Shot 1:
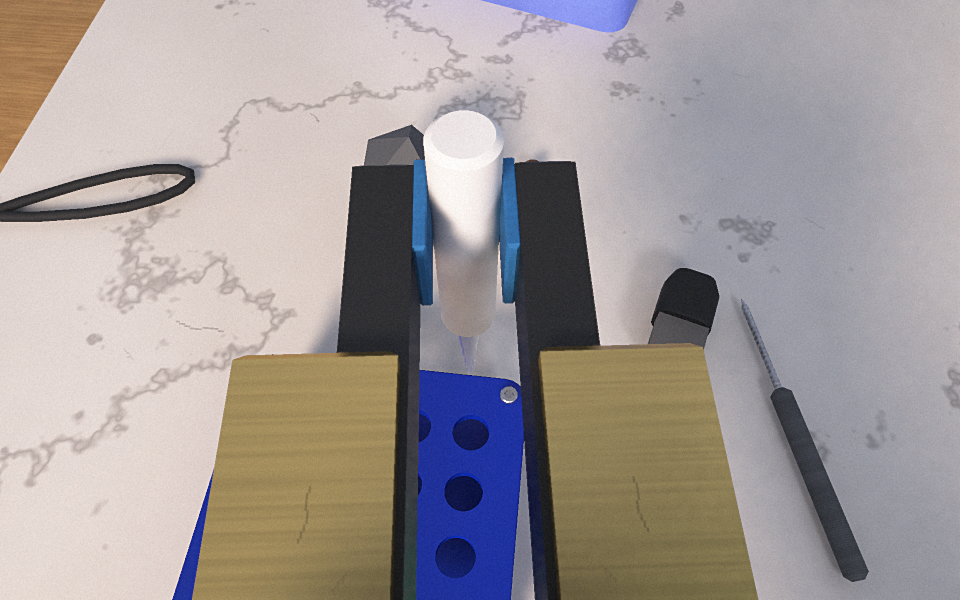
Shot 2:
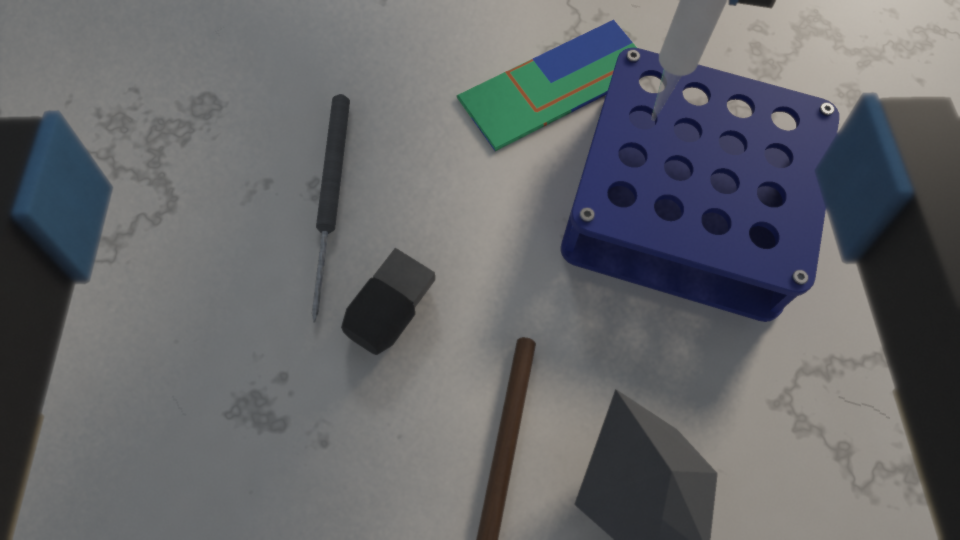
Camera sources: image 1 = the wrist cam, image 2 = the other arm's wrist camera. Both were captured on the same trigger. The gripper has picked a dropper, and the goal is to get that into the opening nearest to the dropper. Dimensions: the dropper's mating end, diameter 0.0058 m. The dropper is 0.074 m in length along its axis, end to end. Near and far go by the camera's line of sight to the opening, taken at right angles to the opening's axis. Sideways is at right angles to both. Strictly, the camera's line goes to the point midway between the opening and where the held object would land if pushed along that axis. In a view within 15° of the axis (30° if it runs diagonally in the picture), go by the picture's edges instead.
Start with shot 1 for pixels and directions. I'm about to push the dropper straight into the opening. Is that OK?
Yes. It's lined up and straight, so guide it straight in.
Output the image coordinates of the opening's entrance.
(470, 432)
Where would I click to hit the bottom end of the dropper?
(469, 370)
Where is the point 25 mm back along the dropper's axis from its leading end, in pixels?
(468, 318)
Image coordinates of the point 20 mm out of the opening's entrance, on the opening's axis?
(470, 407)
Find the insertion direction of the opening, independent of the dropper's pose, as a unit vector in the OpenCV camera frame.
[0.00, 0.50, 0.87]
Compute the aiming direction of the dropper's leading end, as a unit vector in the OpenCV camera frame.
[0.00, 0.49, 0.87]
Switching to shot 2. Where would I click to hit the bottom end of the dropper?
(653, 119)
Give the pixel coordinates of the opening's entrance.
(622, 194)
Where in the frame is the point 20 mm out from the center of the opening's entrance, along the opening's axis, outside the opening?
(634, 164)
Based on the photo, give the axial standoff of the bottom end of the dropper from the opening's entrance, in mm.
44.7
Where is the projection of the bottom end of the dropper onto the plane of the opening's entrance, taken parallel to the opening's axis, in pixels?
(622, 192)
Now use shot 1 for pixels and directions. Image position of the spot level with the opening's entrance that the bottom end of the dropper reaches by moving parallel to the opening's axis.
(471, 434)
